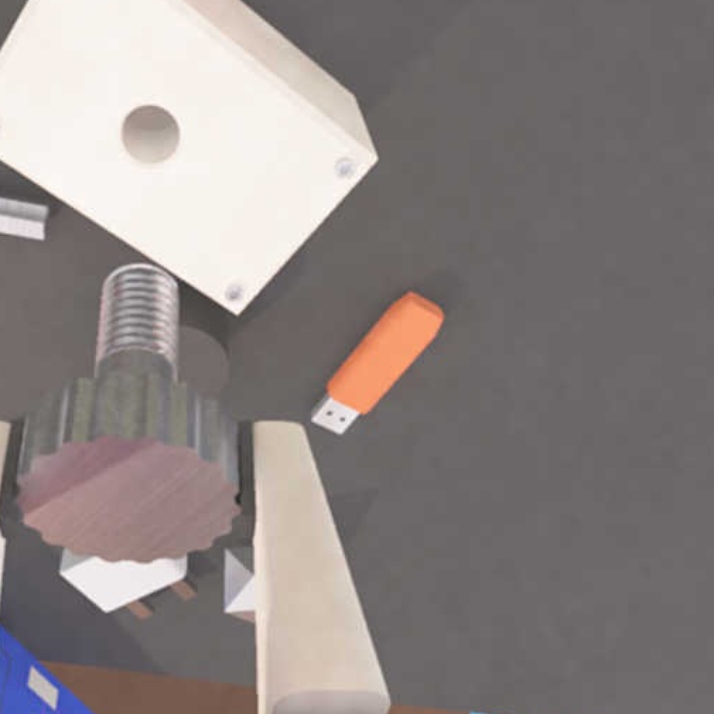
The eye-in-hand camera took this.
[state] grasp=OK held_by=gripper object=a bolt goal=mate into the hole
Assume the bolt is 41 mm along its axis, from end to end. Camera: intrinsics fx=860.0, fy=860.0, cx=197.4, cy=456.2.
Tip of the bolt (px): (141, 290)
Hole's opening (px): (150, 136)
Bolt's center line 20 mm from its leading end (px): (135, 385)
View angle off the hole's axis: 21°
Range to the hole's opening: 20.2 cm
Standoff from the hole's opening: 70.1 mm
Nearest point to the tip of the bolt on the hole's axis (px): (129, 304)
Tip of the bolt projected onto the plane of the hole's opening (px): (159, 125)

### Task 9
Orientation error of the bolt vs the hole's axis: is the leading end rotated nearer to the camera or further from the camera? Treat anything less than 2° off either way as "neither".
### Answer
Nearer

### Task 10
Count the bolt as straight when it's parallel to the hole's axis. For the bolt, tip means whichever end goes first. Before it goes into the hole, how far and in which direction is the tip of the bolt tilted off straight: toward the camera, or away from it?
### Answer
11° toward the camera

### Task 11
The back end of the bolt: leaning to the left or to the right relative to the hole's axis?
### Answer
Right

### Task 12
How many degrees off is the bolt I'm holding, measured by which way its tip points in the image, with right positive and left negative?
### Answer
-2°

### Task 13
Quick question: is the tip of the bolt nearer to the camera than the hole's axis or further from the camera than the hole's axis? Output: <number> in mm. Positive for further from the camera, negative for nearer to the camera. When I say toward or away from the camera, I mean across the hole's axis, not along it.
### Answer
-2.8
